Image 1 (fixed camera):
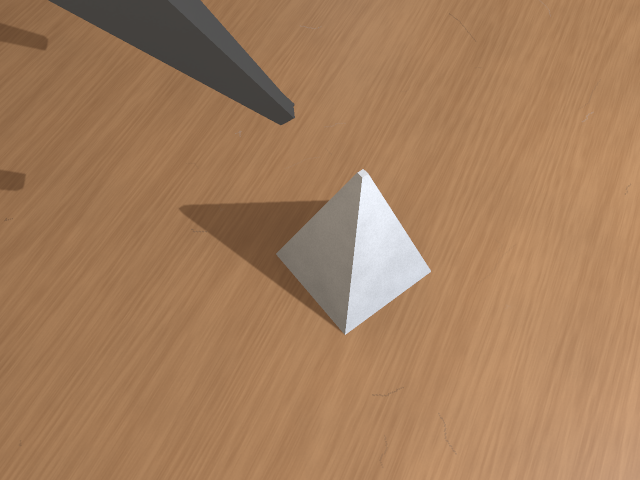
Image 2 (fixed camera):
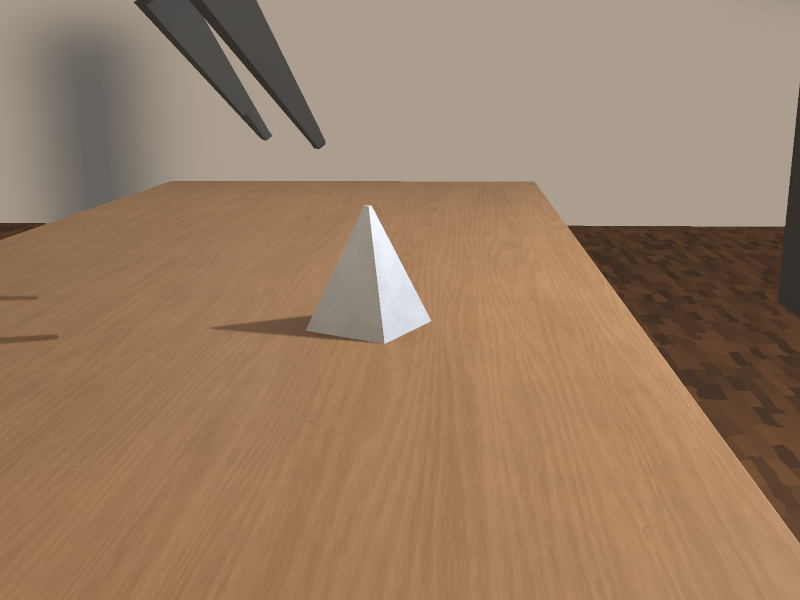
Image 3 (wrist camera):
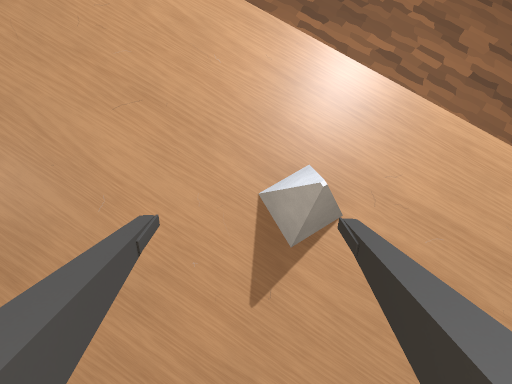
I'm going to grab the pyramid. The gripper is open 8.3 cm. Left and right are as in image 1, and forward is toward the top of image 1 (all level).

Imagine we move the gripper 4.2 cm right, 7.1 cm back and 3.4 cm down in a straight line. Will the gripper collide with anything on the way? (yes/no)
no
